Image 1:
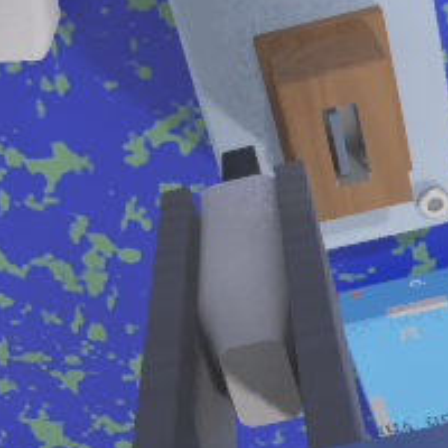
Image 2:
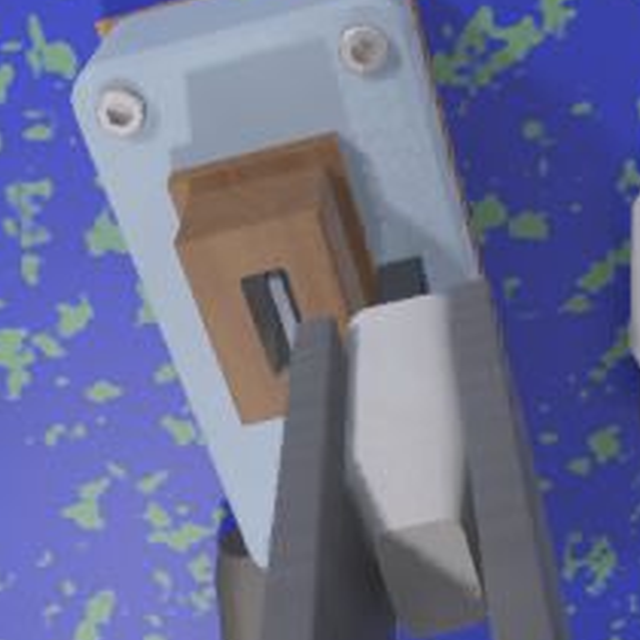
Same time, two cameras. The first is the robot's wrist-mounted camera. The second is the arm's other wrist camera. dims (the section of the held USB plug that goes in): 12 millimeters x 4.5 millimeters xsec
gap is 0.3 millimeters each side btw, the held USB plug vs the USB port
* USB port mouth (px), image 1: (346, 145)
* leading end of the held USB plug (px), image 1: (248, 185)
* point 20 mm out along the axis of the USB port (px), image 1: (367, 216)
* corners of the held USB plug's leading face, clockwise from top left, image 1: (221, 151), (253, 143), (274, 218), (243, 225)
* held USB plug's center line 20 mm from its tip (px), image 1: (253, 265)
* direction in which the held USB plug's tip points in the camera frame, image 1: [-0.03, -0.45, 0.89]
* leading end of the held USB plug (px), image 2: (413, 310)
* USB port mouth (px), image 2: (279, 323)
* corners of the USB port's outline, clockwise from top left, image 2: (237, 278), (284, 266), (318, 367), (273, 378)
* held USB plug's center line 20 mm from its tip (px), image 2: (420, 418)
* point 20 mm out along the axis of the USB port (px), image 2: (265, 429)
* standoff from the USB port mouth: 5 mm
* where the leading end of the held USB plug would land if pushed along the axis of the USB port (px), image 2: (411, 290)
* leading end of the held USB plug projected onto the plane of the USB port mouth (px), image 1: (247, 170)
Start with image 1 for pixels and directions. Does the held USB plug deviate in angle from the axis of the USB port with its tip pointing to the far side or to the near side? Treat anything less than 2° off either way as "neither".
neither
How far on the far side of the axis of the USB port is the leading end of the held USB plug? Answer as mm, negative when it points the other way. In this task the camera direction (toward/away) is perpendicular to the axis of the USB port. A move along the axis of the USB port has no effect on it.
1
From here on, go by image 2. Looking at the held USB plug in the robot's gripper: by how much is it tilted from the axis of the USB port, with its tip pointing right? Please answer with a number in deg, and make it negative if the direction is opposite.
0
